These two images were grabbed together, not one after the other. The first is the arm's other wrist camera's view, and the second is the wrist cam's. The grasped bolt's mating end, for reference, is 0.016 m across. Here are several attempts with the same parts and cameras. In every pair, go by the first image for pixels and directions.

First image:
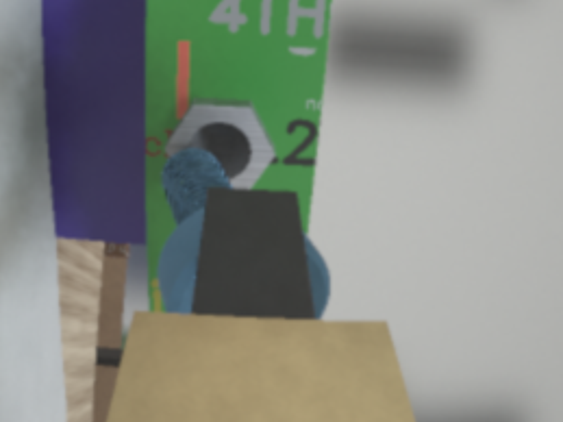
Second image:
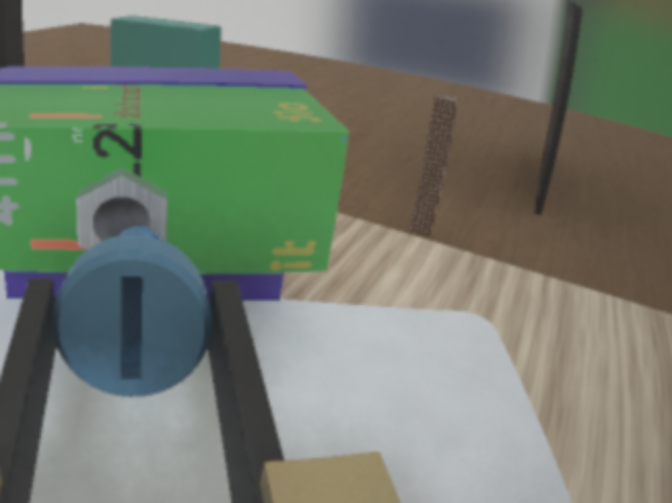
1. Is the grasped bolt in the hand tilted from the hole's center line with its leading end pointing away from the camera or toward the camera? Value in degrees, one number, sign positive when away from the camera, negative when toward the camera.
+4

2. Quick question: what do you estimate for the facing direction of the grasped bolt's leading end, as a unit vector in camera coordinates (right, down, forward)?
[-0.27, -0.33, 0.90]

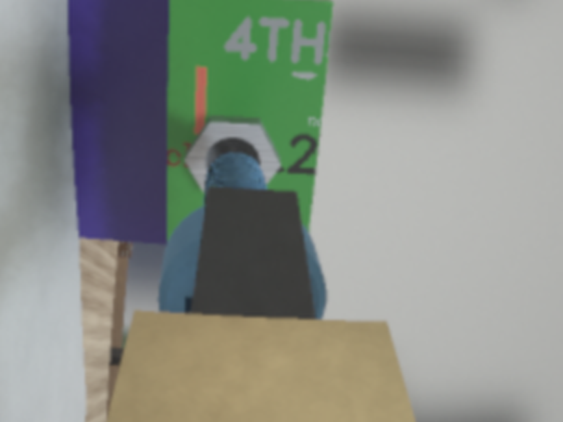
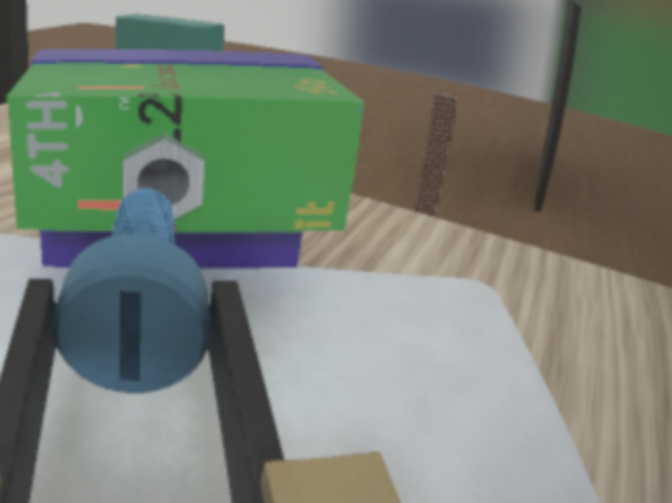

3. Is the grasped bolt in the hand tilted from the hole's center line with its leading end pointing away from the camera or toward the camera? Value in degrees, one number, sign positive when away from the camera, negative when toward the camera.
+4

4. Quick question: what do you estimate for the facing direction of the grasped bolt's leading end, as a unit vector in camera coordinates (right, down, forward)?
[-0.05, -0.30, 0.95]

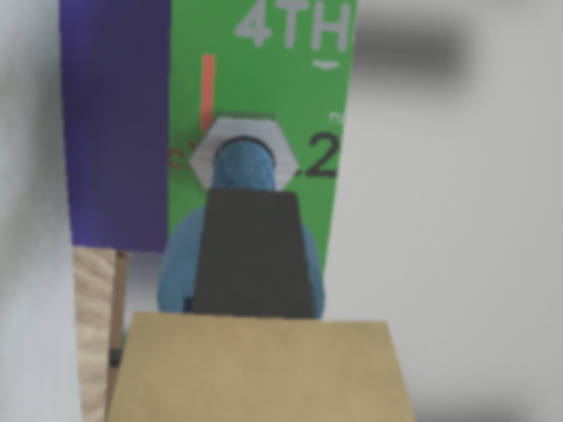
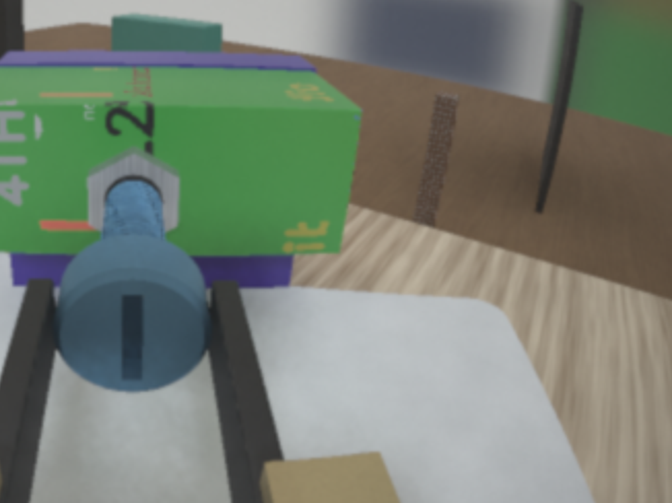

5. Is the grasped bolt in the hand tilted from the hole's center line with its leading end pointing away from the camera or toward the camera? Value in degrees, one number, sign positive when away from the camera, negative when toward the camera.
0

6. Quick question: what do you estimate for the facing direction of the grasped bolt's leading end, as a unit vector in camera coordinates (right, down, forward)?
[0.00, -0.36, 0.93]

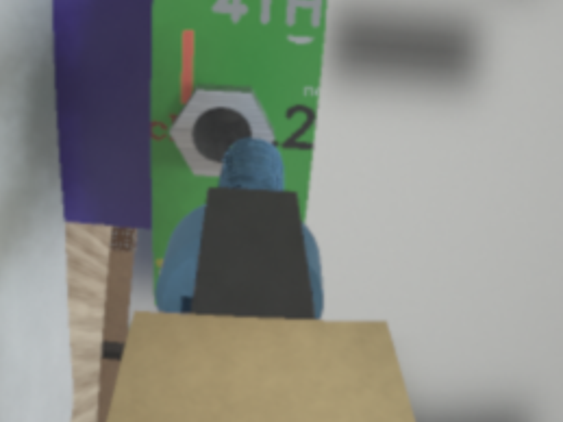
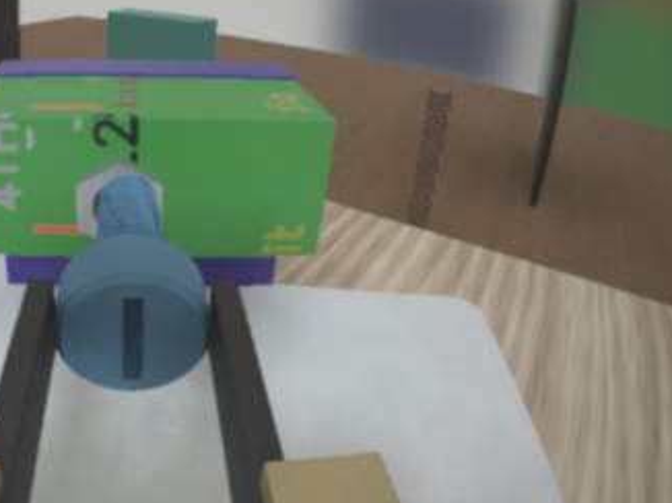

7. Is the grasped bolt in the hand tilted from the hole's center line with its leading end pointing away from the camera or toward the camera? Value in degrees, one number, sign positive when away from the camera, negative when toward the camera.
-1

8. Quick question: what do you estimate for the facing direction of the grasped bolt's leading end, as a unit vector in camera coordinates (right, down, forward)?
[0.05, -0.38, 0.92]
